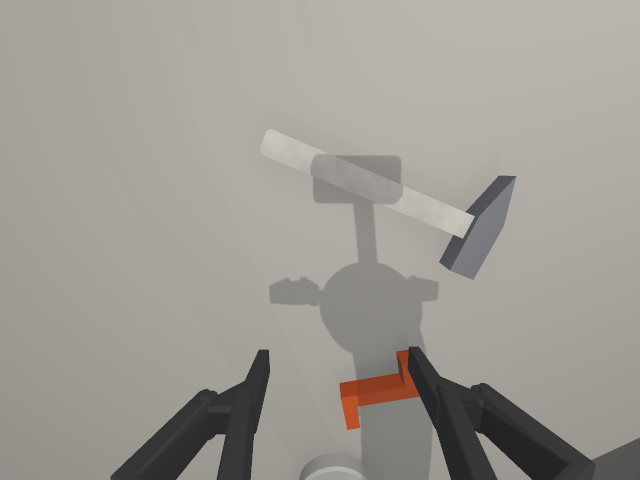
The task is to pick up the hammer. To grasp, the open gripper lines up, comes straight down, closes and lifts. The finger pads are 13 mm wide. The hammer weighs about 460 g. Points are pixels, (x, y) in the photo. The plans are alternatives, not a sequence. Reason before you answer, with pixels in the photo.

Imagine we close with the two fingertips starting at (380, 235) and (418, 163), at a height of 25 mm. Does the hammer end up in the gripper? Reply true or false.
Way in: clear.
Between the pads: nothing. They close 5 mm short of it.
Answer: false

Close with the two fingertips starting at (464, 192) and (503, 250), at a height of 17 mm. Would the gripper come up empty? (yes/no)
Way in: clear.
The fingers overlap it by 8 mm from their tips.
Width at the pads: 33 mm
Once gripped, the pads press on it about 15° from head-on.
Weight: about 460 g
Center of mass: (462, 228), 19 mm horizontally from the middle of where it's gripped
The pads can hold that.
Answer: no
